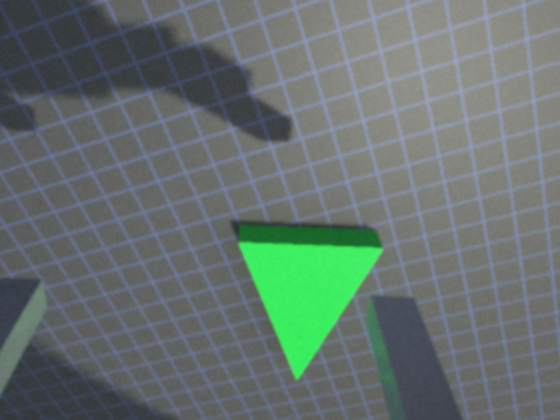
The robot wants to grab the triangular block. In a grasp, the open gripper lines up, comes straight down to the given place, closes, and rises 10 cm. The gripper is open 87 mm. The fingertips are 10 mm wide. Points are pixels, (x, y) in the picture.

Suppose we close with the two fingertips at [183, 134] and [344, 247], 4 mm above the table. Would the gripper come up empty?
Yes
